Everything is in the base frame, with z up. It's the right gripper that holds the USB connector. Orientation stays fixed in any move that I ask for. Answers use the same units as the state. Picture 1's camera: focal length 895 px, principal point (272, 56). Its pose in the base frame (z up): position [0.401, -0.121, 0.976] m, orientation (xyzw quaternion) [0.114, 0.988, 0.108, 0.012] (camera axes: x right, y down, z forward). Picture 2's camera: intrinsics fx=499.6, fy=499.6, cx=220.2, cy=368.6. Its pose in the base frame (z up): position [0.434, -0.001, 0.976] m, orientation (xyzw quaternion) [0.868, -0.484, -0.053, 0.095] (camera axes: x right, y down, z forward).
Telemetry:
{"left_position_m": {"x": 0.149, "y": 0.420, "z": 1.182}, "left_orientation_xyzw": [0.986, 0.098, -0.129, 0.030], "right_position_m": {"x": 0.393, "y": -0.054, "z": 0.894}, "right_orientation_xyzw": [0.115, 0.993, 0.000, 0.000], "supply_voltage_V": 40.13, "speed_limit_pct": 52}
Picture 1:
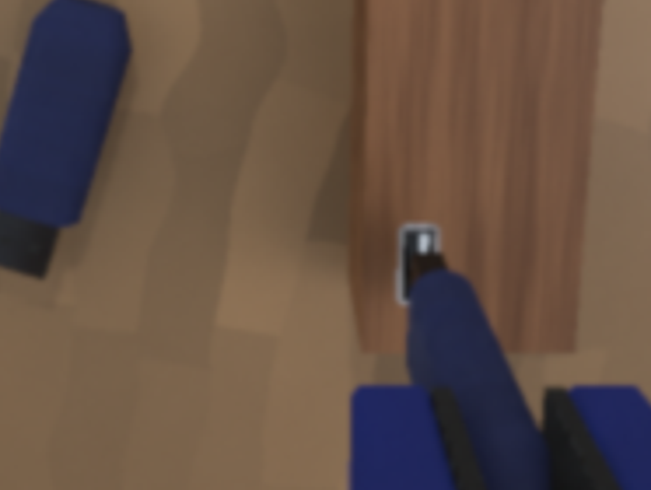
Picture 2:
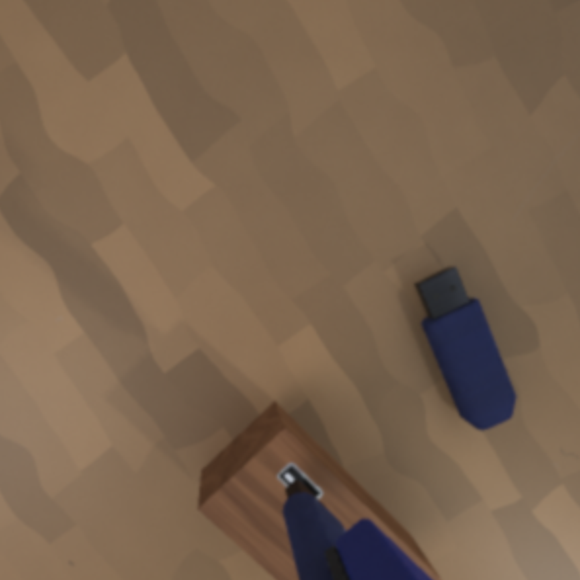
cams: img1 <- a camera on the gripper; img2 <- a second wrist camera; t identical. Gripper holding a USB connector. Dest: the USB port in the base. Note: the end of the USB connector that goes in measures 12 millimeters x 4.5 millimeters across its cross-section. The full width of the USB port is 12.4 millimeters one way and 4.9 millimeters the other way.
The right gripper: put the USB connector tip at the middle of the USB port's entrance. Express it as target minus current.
{"x": 0.000, "y": 0.000, "z": -0.008}
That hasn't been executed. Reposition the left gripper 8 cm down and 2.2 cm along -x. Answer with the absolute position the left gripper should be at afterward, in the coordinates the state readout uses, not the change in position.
{"x": 0.127, "y": 0.420, "z": 1.102}
